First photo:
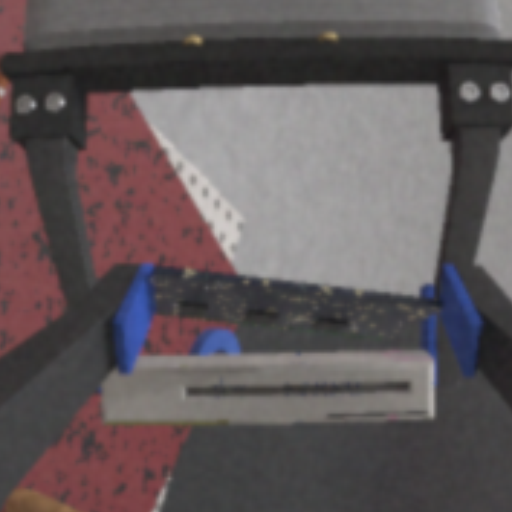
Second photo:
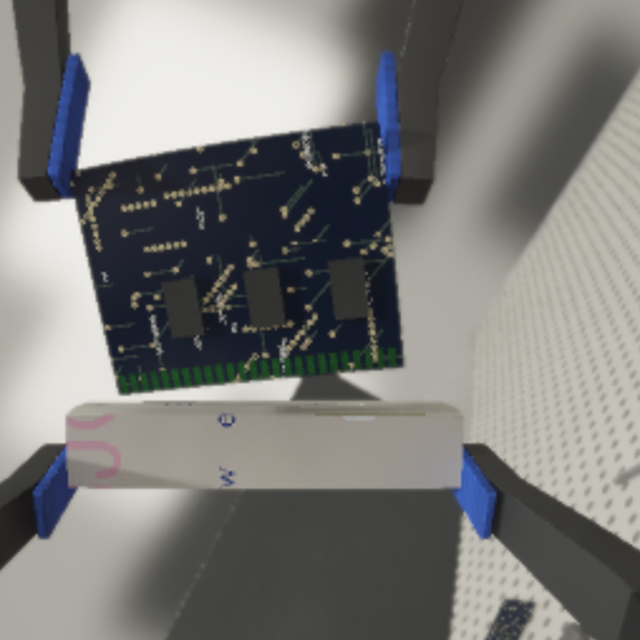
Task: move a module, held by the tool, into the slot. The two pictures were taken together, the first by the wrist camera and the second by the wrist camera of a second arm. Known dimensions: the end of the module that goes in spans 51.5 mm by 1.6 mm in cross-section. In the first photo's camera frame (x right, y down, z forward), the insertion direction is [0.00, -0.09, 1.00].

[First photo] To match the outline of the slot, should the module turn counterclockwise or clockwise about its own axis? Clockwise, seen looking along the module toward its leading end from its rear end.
counterclockwise
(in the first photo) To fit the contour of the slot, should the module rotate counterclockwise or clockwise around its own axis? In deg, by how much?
8 degrees counterclockwise
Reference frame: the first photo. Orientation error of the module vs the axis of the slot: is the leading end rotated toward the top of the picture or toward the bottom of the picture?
down
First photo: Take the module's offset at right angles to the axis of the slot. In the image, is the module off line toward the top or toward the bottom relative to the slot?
Toward the top
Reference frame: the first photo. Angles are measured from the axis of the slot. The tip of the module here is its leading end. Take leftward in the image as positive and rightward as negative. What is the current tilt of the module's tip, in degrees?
8°
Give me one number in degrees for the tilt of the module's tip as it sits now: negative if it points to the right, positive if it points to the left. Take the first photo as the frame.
+8°
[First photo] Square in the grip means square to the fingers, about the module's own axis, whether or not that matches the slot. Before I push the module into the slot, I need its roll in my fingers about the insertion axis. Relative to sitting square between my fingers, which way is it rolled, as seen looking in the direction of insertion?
Clockwise
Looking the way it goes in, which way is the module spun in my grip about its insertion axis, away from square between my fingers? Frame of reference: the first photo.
Clockwise
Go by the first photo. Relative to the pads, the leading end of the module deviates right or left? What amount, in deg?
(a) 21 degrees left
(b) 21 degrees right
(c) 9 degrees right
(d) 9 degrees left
d
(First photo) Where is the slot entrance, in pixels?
(297, 390)
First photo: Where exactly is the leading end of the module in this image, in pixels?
(270, 324)
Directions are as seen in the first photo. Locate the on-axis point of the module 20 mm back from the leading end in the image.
(283, 308)
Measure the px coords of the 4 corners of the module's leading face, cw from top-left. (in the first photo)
(156, 307), (380, 333), (380, 340), (155, 314)
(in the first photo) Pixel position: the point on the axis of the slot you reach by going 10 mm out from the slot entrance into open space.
(298, 400)
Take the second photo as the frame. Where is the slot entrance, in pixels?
(229, 404)
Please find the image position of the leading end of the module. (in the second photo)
(257, 380)
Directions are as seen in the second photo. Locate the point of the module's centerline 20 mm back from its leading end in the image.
(239, 269)
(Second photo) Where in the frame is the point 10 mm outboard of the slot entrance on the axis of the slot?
(228, 353)
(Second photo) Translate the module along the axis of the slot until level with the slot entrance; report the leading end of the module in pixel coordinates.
(257, 413)
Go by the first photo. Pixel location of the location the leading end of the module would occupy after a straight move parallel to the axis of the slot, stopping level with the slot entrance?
(270, 320)
